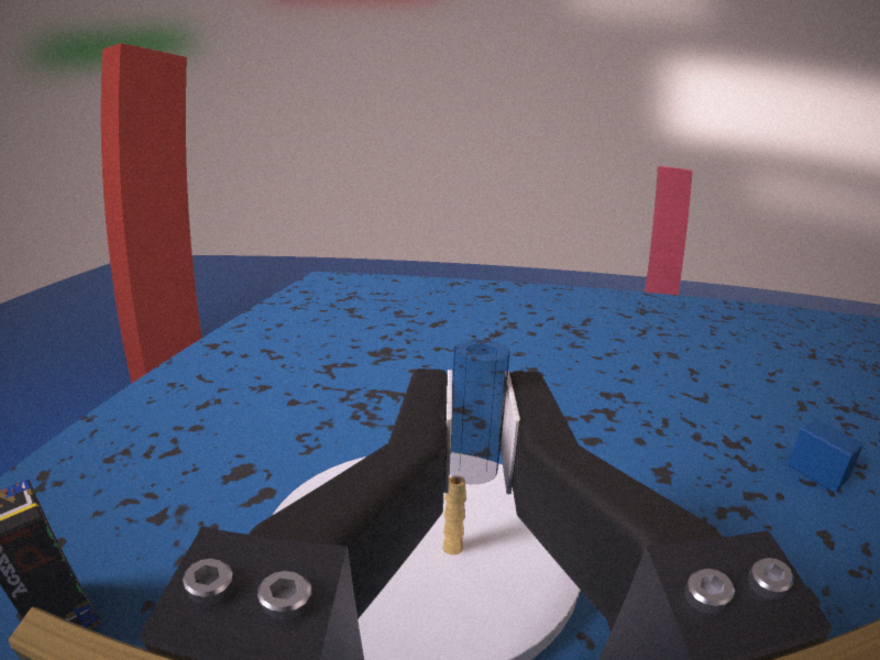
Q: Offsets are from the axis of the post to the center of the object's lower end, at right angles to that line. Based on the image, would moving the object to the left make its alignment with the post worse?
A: No

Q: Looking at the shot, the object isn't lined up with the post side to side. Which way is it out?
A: Right

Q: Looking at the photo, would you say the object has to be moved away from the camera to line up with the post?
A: Yes

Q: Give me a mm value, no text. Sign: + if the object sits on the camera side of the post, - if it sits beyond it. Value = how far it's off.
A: 8.1

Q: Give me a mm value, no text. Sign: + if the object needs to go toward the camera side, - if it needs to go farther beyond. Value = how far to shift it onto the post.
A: -8.1
